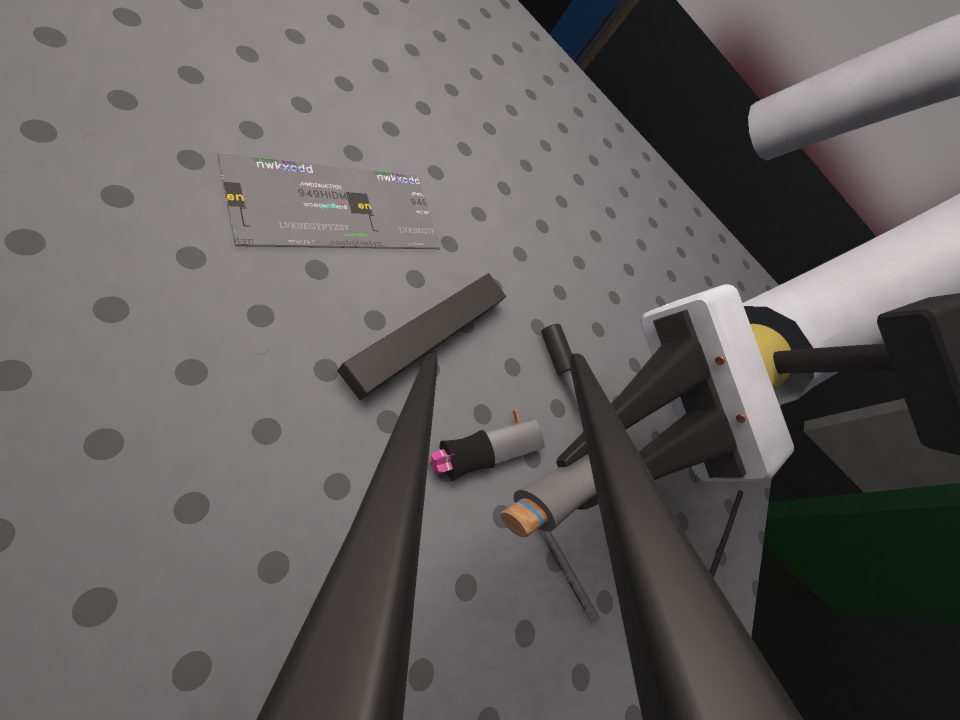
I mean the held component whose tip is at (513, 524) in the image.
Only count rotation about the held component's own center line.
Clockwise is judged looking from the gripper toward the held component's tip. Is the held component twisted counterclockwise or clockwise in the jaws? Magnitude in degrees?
31 deg counterclockwise

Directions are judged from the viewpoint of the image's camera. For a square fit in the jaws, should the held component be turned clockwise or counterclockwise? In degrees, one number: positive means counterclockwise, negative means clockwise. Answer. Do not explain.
31

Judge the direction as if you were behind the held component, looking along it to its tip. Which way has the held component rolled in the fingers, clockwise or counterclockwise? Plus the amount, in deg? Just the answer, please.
31 deg counterclockwise

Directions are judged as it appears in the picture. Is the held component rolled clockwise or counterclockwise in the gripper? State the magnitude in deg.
31 deg clockwise
